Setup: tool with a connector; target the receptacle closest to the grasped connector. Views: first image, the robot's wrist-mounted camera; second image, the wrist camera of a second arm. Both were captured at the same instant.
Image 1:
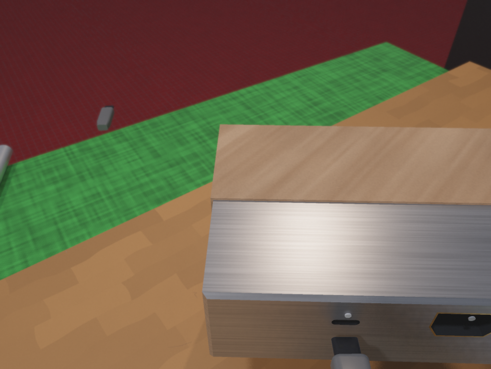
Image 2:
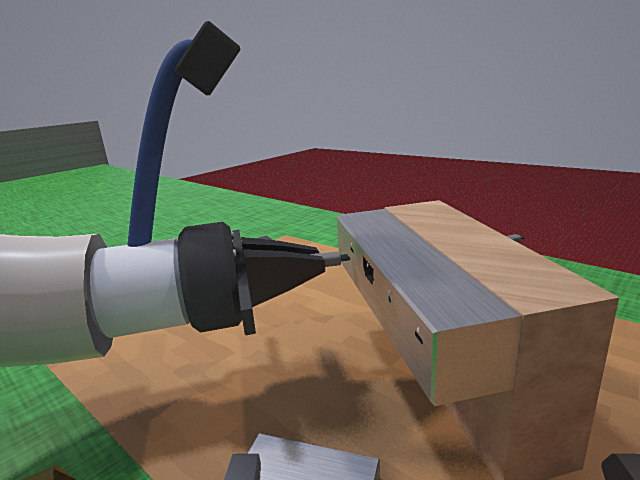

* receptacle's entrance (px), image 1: x=345, y=322
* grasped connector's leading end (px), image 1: x=344, y=338
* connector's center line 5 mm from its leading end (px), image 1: x=347, y=353
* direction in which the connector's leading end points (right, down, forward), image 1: [-0.01, -0.63, 0.78]
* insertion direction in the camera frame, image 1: [0.03, -0.67, 0.74]
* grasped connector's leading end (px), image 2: x=348, y=257
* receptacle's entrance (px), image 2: x=352, y=249
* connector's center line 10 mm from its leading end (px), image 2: x=334, y=258
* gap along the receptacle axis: 2.6 mm
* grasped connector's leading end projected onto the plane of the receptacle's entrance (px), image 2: x=352, y=256
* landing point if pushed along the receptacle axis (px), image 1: x=343, y=330

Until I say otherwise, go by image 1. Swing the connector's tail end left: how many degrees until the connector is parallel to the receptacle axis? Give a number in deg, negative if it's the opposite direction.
2.6

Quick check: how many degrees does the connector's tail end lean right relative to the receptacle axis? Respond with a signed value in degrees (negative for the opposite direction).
2.6

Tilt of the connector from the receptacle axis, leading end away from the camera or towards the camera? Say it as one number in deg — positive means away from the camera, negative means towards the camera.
2.3

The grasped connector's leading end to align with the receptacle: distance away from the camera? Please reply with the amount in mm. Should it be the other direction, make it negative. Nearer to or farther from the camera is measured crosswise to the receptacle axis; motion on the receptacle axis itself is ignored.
-4.9

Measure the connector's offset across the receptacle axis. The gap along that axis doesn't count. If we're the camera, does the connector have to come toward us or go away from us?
toward us
